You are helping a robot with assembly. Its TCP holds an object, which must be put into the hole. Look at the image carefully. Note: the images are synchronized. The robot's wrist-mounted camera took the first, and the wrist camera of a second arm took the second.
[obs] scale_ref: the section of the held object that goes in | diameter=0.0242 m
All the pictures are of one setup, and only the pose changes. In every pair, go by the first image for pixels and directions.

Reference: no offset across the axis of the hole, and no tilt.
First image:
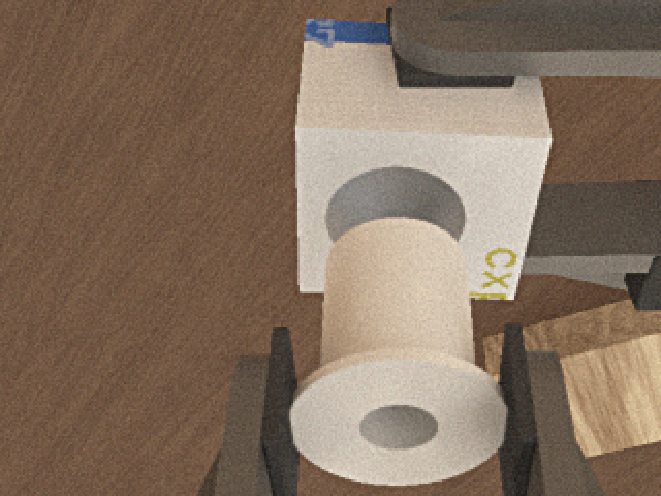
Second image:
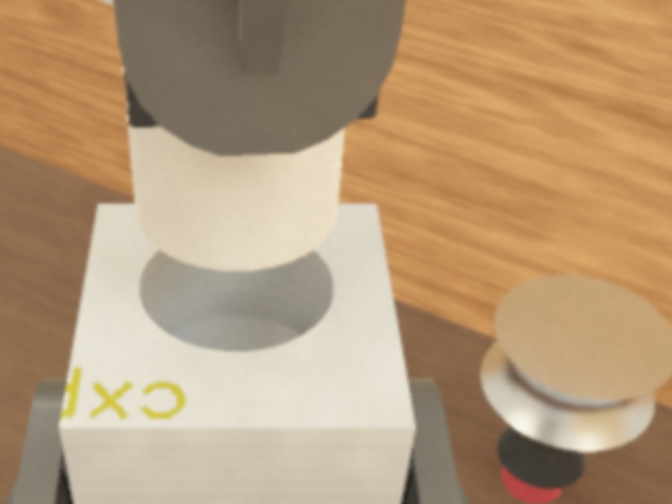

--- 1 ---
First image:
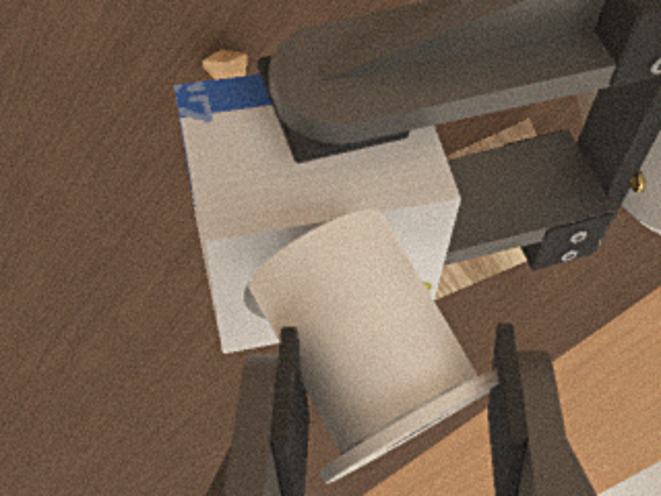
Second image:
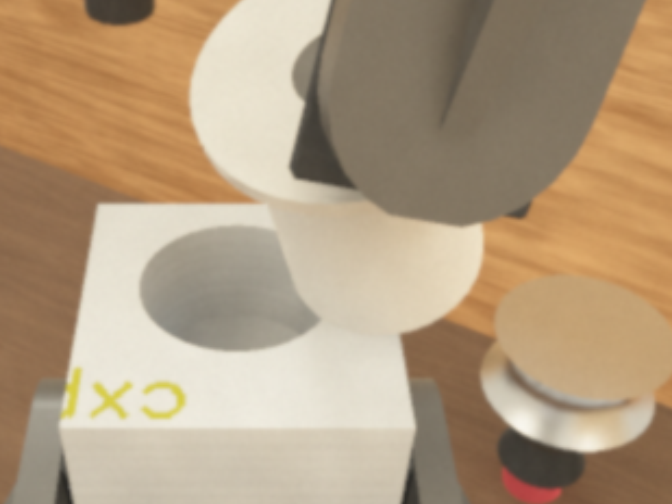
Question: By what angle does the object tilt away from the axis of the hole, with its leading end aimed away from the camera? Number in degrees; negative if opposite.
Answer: -16
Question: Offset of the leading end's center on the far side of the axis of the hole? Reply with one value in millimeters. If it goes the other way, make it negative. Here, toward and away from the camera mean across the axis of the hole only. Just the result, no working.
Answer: -18.7
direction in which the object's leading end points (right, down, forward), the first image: [-0.50, -0.85, 0.16]
